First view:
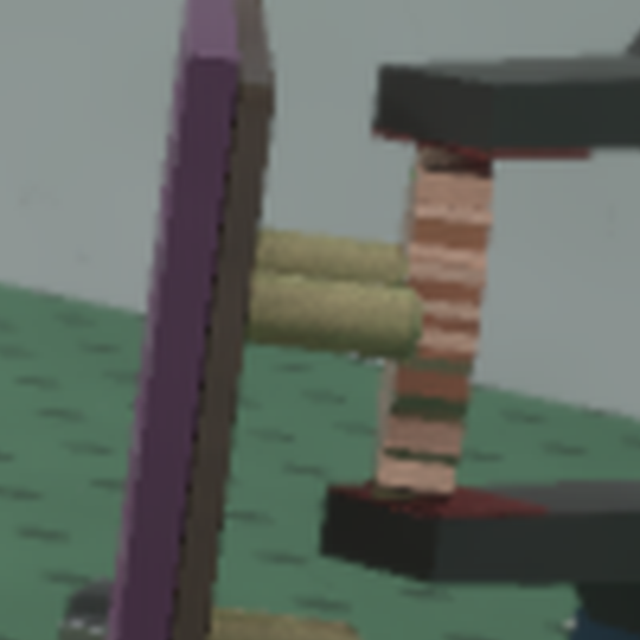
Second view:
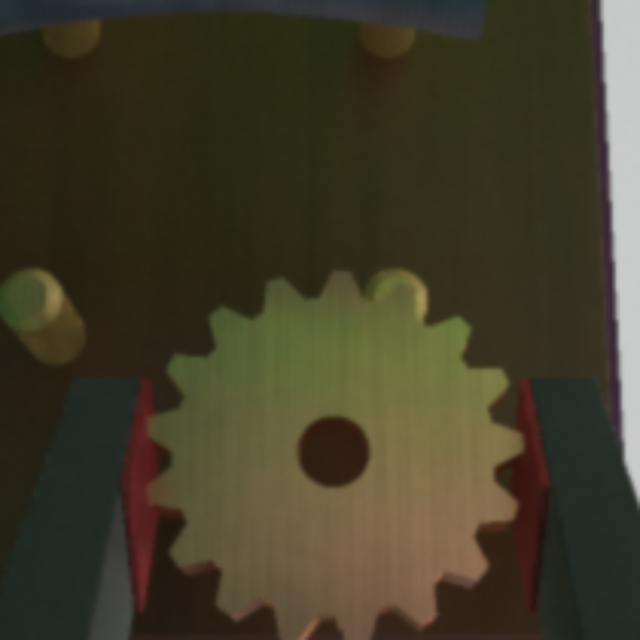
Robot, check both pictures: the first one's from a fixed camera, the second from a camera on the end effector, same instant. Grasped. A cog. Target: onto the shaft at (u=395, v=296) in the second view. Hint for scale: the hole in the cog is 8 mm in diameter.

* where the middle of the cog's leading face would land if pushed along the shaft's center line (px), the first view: (392, 320)

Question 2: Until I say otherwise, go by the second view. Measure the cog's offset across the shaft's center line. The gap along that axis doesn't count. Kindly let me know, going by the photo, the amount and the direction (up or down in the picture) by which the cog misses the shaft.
Down, 20.3 mm

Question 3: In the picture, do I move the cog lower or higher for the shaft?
Move it higher in the picture.
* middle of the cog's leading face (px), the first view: (395, 320)
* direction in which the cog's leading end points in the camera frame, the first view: [-0.98, -0.13, 0.13]
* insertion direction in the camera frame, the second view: [0.00, 0.24, 0.97]
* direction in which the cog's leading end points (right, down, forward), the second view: [0.01, 0.25, 0.97]
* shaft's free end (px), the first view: (406, 278)

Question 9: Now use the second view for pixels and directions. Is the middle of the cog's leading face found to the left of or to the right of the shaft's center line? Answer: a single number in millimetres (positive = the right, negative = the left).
-7.3
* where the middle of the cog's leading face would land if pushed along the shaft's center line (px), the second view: (334, 466)
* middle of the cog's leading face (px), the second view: (334, 465)
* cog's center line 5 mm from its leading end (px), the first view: (438, 325)
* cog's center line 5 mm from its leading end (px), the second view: (333, 457)
